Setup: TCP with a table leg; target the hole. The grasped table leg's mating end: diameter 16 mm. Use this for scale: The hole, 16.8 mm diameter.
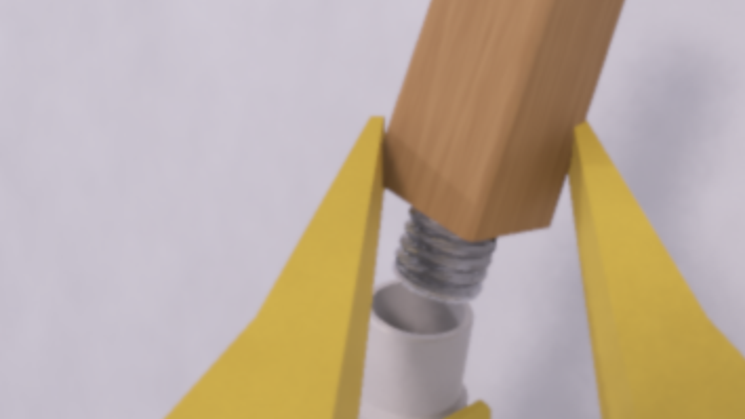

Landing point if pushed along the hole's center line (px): (427, 330)

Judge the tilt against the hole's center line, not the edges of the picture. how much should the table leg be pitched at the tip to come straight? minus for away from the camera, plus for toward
-6.1°

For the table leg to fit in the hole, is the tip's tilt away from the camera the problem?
No

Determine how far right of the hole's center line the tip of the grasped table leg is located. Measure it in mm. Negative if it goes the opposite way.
2.1
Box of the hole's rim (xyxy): [371, 281, 465, 334]
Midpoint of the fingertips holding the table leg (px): (477, 143)
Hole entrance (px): (418, 307)
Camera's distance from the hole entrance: 19.8 cm

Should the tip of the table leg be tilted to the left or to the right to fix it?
The tip should be tilted to the right.

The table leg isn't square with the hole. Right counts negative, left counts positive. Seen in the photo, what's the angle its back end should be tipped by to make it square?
8.7°
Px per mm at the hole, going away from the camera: 3.1
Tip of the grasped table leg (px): (435, 280)
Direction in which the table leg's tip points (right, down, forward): [-0.30, 0.92, 0.26]
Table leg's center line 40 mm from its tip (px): (510, 57)
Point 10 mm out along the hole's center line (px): (426, 257)
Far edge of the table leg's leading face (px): (436, 263)

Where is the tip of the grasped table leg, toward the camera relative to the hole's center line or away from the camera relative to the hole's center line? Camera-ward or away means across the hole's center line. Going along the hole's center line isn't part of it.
Toward

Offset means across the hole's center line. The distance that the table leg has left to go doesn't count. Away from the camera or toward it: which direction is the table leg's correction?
Away from the camera.
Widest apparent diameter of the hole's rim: 95 px
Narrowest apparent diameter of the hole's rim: 51 px
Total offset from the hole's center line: 7.2 mm
